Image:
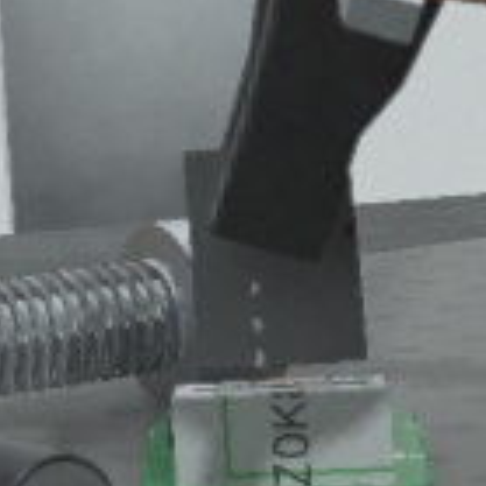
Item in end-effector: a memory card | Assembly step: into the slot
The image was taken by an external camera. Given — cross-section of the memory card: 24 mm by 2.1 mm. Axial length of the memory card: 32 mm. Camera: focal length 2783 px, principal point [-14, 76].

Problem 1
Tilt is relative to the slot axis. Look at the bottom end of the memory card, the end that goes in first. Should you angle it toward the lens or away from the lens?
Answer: away
